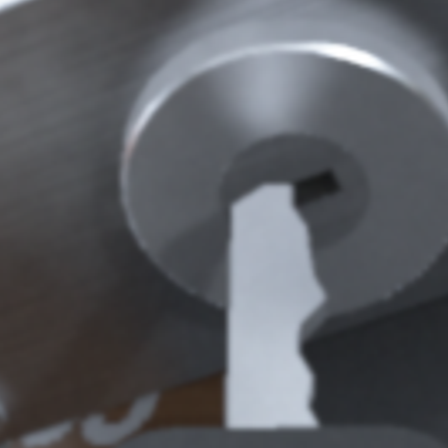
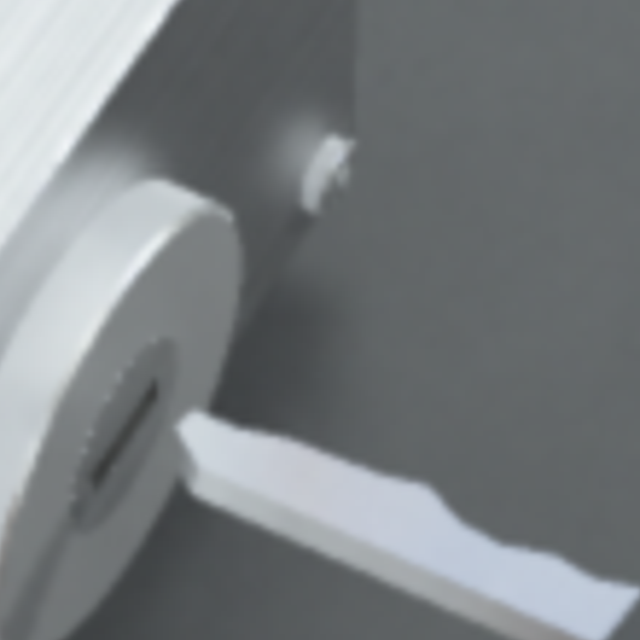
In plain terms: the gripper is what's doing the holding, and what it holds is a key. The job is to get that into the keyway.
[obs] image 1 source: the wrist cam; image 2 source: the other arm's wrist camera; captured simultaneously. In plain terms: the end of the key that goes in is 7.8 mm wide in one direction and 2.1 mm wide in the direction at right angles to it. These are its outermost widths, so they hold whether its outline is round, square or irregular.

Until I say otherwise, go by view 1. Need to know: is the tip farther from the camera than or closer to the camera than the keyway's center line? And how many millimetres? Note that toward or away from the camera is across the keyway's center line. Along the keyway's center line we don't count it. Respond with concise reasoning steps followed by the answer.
View 1: tip at x=277, y=195, keyway at x=295, y=194
View 2: tip at x=182, y=433, keyway at x=124, y=435
Let g be the gap along the axis, d the offset away from view 1's camera, and s the offset to the right in view 1
s ≈ -1.6 mm
In view 1 it looks 0.0 mm out along the axis: 0.62 g + 0.79 d + 0.01 s = 0.0
In view 2 it looks 3.2 mm out along the axis: 0.96 g + 0.18 d + 0.23 s = 3.2
Solving: g = 4.4 mm, d = -3.4 mm
So: 3.4 mm closer

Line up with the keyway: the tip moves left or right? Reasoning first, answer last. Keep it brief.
Tip at x=277, y=195, keyway at x=295, y=194
Gap along the axis ≈ 4.4 mm
Pushed straight in, it lands at x=277, y=165
Its miss has a component of 17.2 px left
Scale that way ≈ 11.04 px/mm
Offset = 17.2 / 11.04 = 1.6 mm
So: Right

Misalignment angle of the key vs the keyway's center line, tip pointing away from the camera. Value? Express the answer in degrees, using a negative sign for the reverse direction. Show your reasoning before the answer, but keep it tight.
If it were straight, the key would be seen about 38° from end-on
It's seen about 37° from end-on
Its rear end leans 38 - 37 = 1° closer to the camera, so its tip points farther from the camera
So: 1

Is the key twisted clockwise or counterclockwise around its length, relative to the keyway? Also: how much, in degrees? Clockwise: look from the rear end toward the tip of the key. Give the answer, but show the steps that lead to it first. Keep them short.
Across its tip, its midline runs from x=264, y=195 to x=291, y=195
Matched to the keyway, that would run from x=265, y=199 to x=289, y=190
So it's rolled about 24° clockwise
So: 24° clockwise

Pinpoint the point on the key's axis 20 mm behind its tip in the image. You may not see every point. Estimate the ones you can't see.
x=278, y=347

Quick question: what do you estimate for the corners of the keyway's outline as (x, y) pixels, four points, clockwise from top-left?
x=246, y=198, x=331, y=168, x=343, y=190, x=260, y=220

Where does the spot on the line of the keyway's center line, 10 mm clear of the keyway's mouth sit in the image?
x=297, y=266

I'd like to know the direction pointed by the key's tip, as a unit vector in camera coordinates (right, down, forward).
[-0.06, -0.72, 0.69]

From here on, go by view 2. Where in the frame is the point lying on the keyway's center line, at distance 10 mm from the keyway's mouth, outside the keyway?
x=262, y=500

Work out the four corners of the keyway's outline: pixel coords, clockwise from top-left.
x=156, y=374, x=157, y=398, x=91, y=496, x=90, y=473

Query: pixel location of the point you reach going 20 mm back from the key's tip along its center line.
x=467, y=559

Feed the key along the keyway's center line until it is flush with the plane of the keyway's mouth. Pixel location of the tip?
x=122, y=404

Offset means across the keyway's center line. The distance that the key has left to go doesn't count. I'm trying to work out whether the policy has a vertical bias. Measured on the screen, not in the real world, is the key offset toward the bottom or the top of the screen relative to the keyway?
Top
